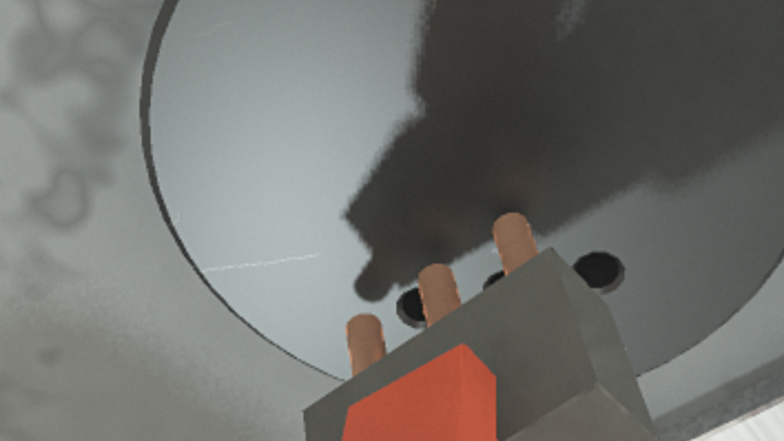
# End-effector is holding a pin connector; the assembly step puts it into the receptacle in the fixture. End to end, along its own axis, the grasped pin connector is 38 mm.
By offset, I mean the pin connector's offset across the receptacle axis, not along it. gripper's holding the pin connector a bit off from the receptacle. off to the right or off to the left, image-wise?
to the left
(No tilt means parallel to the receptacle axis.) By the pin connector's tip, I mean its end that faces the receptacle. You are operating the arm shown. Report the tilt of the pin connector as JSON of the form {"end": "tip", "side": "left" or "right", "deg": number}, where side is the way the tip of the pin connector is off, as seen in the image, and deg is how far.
{"end": "tip", "side": "left", "deg": 11}
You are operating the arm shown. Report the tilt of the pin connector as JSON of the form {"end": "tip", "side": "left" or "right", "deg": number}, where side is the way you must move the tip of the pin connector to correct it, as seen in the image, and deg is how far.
{"end": "tip", "side": "right", "deg": 11}
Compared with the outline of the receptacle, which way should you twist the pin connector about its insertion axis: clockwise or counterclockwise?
Twist it clockwise.
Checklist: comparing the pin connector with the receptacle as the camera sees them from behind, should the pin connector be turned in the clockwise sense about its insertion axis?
Yes
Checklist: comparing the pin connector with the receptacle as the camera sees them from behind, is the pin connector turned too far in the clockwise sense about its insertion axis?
No
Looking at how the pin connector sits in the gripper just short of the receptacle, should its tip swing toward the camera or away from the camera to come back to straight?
Its tip should swing 4° away from the camera.
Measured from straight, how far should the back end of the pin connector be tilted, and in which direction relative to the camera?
4°, toward the camera
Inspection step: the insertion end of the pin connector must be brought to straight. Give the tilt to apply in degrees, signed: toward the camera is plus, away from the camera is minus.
-4°
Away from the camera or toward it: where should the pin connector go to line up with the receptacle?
Away from it
